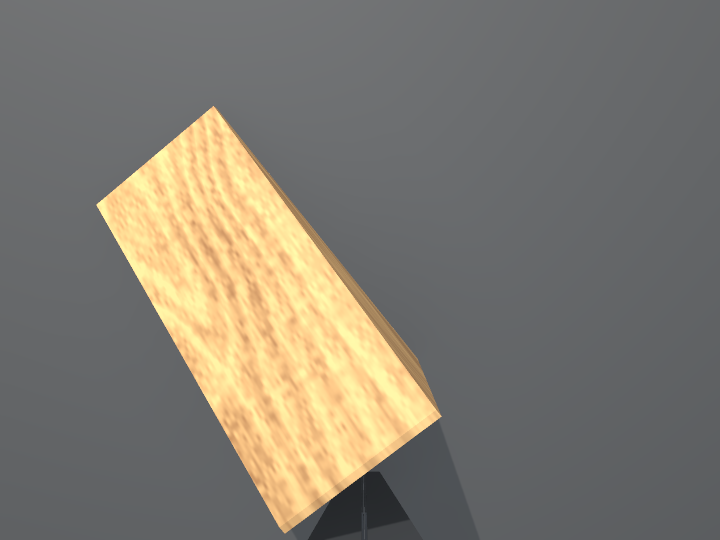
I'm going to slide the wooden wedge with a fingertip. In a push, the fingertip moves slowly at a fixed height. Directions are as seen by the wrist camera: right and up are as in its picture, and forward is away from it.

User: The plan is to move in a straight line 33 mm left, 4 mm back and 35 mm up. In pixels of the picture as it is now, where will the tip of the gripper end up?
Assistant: (256, 380)

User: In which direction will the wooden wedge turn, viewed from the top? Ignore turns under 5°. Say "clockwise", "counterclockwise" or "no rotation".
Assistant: clockwise
